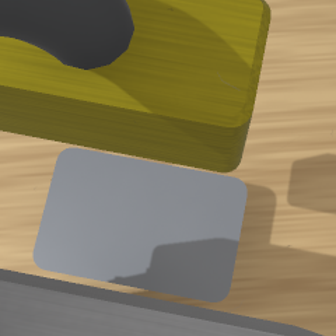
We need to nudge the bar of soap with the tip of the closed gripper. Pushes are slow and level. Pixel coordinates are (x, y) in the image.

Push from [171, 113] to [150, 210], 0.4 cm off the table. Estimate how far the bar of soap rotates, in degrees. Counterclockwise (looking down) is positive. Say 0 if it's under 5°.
0
